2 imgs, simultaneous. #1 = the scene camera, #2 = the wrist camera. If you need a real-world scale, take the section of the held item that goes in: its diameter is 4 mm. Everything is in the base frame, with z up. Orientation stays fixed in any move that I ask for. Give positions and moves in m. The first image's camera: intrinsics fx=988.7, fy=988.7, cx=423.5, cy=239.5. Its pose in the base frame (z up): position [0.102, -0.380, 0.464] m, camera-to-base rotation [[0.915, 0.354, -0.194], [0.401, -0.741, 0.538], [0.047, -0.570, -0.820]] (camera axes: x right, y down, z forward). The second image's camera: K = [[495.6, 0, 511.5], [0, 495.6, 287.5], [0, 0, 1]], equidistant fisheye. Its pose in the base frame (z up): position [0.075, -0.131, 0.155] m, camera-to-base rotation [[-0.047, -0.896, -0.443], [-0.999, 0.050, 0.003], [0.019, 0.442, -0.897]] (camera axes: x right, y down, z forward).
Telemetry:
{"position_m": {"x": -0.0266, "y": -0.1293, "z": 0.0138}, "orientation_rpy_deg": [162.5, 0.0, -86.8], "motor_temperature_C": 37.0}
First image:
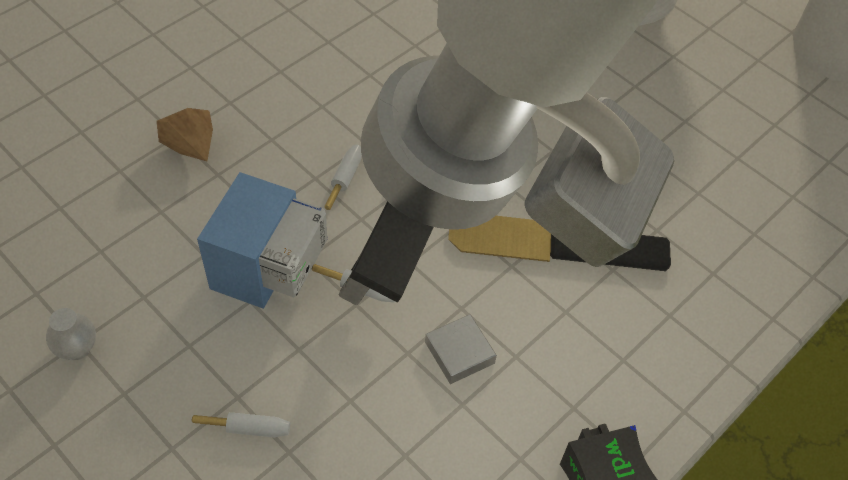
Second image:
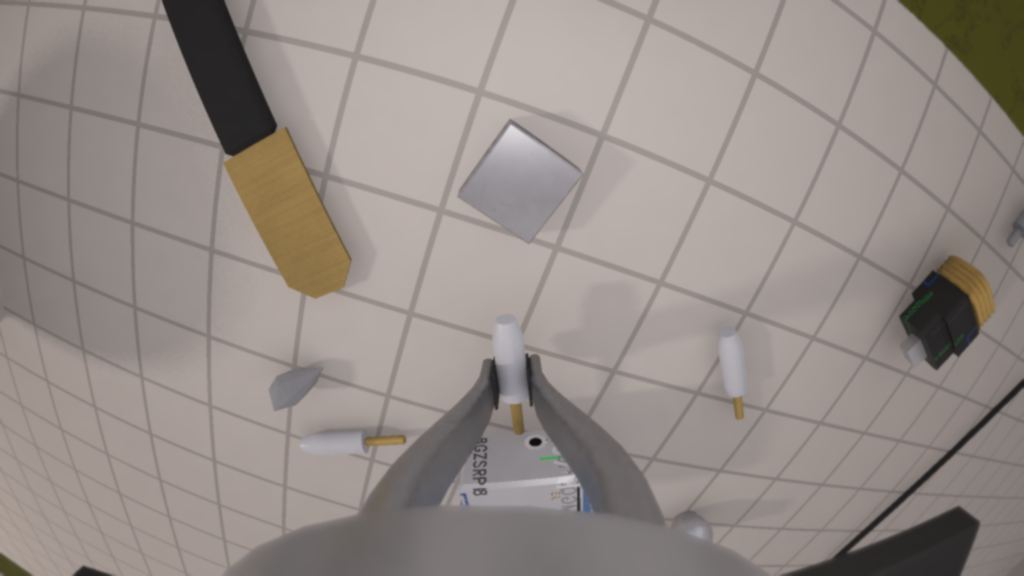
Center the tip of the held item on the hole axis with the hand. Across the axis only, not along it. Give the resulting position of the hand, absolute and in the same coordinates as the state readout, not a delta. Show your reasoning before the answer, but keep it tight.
Now at {"x": -0.0266, "y": -0.1293, "z": 0.0138}
Move by {"x": 0.0003, "y": -0.0056, "z": 0.0057}
x: -0.0266 + 0.0003 = -0.0263
y: -0.1293 - 0.0056 = -0.1349
z: 0.0138 + 0.0057 = 0.0195
Final answer: {"x": -0.0263, "y": -0.1349, "z": 0.0195}
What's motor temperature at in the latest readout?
37.0 C
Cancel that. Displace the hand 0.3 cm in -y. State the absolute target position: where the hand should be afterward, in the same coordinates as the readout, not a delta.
{"x": -0.0266, "y": -0.1323, "z": 0.0138}
